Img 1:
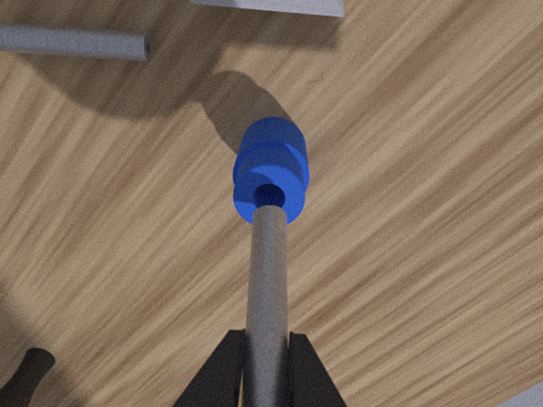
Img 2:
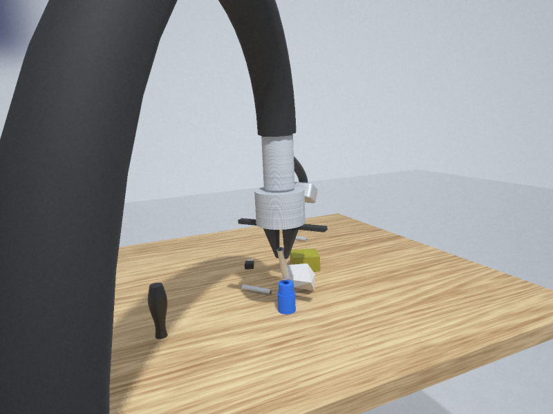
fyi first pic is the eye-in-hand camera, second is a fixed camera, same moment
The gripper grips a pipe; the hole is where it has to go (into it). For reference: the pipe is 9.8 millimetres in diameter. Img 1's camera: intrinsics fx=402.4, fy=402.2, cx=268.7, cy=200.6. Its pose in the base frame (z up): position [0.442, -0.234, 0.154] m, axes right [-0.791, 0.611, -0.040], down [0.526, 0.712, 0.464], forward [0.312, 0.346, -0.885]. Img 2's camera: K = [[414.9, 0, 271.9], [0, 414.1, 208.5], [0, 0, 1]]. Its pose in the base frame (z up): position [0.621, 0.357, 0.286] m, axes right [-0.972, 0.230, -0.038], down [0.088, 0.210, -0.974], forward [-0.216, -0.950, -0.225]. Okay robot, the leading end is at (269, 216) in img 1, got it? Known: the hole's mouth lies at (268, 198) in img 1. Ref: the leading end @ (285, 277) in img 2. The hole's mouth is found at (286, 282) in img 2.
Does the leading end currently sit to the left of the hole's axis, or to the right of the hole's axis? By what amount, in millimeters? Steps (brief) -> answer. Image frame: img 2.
Leading end at (285, 277), hole at (286, 282)
Gap along the axis ≈ 9.3 mm
Pushed straight in, it lands at (286, 283)
Its miss has a component of 0.1 px to the right
Scale that way ≈ 0.68 px/mm
Offset = 0.1 / 0.68 = 0.1 mm
Answer: Right, 0.1 mm
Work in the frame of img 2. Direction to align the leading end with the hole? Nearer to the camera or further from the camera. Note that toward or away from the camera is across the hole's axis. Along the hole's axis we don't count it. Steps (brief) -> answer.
Img 2: leading end at (285, 277), hole at (286, 282)
Img 1: leading end at (269, 216), hole at (268, 198)
Let g be the gap along the axis, d the offset away from img 2's camera, and s the offset to the right in img 2
s ≈ 0.2 mm
In img 2 it looks 8.1 mm out along the axis: 0.92 g + 0.39 d = 8.1
In img 1 it looks 5.2 mm out along the axis: 0.46 g - 0.79 d - 0.41 s = 5.2
Solving: g = 9.3 mm, d = -1.3 mm
Answer: Further
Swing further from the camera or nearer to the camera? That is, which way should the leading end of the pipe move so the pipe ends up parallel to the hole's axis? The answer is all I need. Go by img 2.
Nearer
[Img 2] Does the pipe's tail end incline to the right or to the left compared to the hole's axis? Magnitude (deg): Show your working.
Leading end at (285, 277)
50 mm back along its center line: (280, 250)
If it were straight, that would be at (284, 244)
The difference has a component of 4.4 px to the left
At about 0.71 px/mm, that's 4.4 / 0.71 = 6.2 mm
Its tail end leans asin(6.2 / 50) = 7° that way, so its leading end points to the right
Answer: Left, 7°
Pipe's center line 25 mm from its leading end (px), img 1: (267, 294)
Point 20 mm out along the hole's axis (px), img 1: (265, 233)
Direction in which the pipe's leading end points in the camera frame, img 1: [0.02, -0.75, 0.66]
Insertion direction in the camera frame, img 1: [0.04, -0.46, 0.88]
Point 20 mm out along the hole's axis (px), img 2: (285, 269)
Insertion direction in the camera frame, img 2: [0.04, 0.97, 0.22]
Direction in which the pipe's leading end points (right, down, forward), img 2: [0.17, 0.83, 0.53]
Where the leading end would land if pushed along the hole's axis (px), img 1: (270, 201)
